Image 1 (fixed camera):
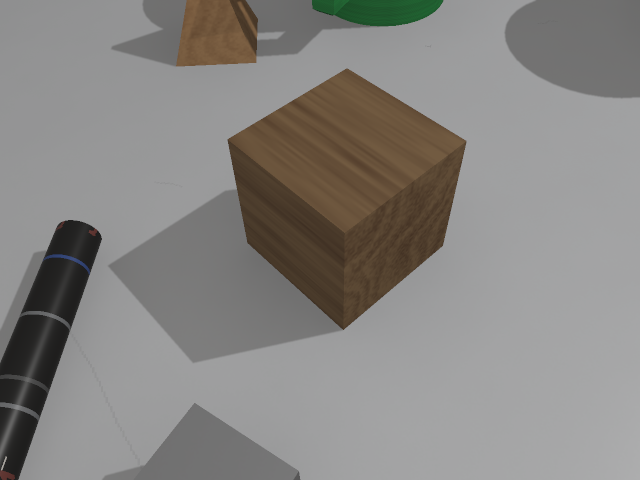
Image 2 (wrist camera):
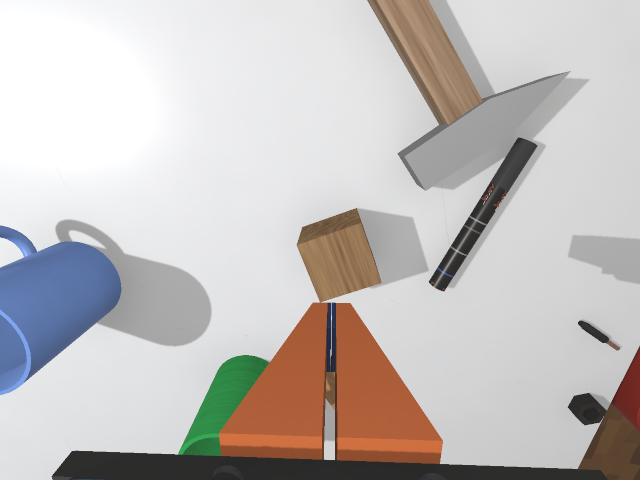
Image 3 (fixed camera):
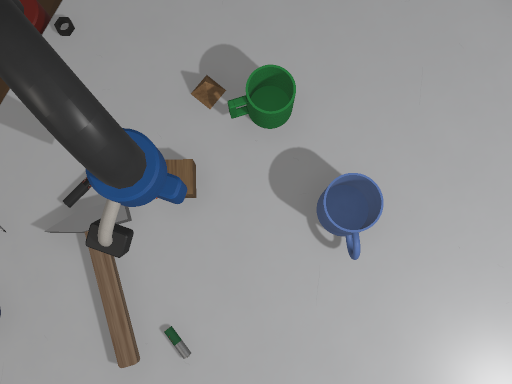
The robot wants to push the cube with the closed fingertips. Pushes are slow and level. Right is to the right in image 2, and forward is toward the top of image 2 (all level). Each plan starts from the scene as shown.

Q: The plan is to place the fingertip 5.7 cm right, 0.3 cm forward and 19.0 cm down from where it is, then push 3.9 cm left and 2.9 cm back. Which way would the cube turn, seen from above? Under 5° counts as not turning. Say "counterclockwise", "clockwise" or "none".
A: none

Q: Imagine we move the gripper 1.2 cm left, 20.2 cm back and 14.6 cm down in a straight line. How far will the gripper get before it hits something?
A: All the way

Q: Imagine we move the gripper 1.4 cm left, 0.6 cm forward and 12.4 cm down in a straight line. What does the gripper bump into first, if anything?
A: Nothing

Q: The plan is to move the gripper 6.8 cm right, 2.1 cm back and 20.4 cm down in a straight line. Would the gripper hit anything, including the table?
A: Yes.
